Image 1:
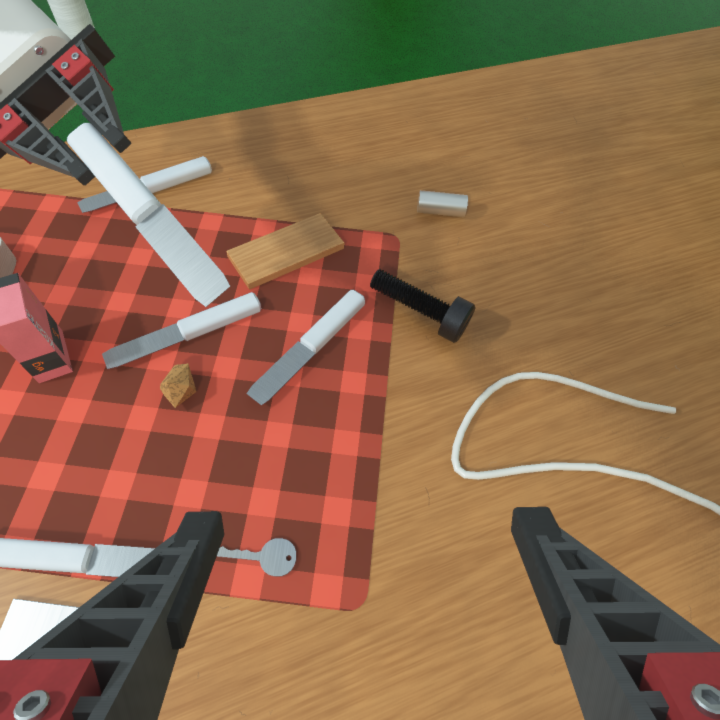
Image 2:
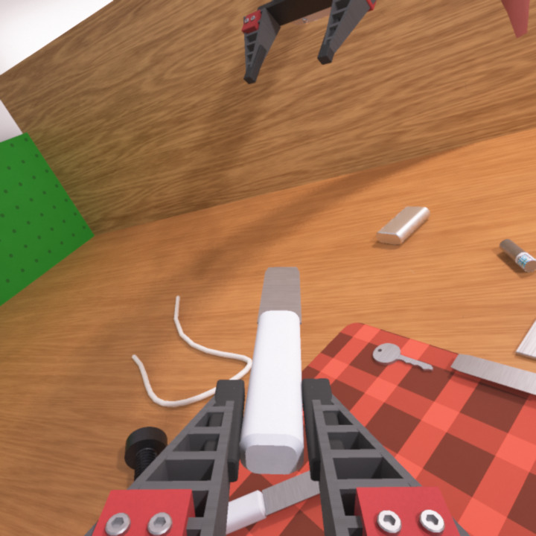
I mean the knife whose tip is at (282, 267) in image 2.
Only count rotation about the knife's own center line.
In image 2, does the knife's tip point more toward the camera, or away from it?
away
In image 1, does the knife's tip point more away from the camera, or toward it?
toward
